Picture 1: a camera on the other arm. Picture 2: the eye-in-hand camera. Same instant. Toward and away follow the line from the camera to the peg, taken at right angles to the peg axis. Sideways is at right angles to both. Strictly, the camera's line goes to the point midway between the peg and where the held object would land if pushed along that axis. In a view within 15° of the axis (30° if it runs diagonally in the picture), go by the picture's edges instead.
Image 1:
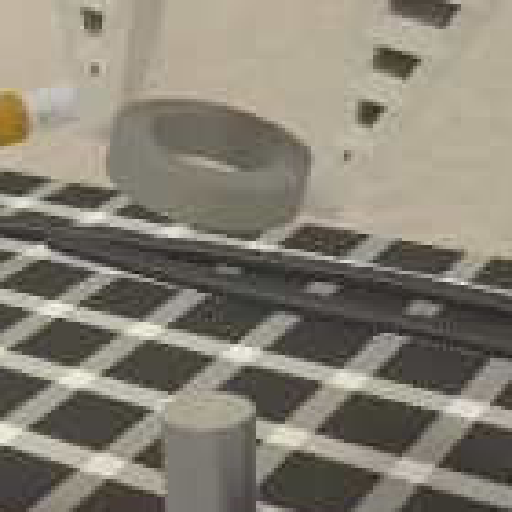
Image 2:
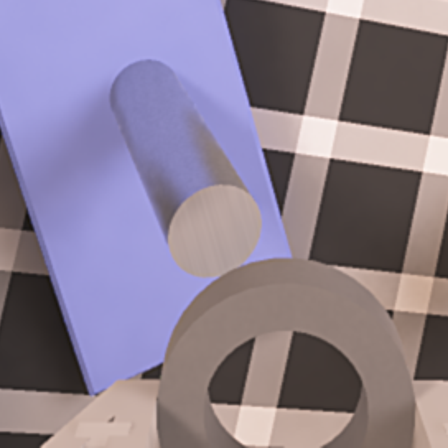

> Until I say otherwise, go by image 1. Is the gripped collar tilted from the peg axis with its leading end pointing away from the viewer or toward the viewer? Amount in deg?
away, 11°

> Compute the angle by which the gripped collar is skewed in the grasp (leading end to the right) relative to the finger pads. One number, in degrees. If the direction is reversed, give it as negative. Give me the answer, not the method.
0

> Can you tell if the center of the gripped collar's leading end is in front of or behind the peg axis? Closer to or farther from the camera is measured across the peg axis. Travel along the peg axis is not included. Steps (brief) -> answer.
Image 1: leading end at x=203, y=184, peg at x=207, y=409
Image 2: leading end at x=284, y=378, peg at x=215, y=231
Let g be the gap along the axis, d the offset away from image 1's camera, and s the offset to the right in image 1
s ≈ 0.7 mm
In image 1 it looks 28.1 mm out along the axis: 0.92 g + 0.4 d = 28.1
In image 2 it looks 15.7 mm out along the axis: 0.53 g + 0.84 d - 0.1 s = 15.7
Solving: g = 30.8 mm, d = -0.7 mm
Answer: in front

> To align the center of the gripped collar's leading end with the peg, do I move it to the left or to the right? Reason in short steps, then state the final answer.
Leading end at x=203, y=184, peg at x=207, y=409
Gap along the axis ≈ 30.9 mm
Pushed straight on, it lands at x=212, y=412
Its miss has a component of 4.9 px to the right
Scale that way ≈ 7.45 px/mm
Offset = 4.9 / 7.45 = 0.7 mm
Answer: left

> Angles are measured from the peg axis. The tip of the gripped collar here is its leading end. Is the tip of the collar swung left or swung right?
It's swung left.

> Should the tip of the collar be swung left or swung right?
It should be swung right.
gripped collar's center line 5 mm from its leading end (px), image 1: x=212, y=147
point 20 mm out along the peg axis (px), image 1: x=201, y=267
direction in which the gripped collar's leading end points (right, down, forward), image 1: [-0.18, 0.79, 0.58]
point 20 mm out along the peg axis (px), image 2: x=260, y=319
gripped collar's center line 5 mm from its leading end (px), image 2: x=285, y=408
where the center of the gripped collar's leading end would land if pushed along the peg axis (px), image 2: x=209, y=228

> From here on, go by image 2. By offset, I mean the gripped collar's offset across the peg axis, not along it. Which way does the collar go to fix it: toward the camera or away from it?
Away from the camera, 0.9 mm.

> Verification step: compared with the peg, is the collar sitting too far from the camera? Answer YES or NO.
NO

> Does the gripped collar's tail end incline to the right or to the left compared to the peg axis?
left

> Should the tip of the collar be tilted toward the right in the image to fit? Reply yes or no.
no

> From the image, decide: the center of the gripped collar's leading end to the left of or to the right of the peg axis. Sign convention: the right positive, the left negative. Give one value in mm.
-0.6
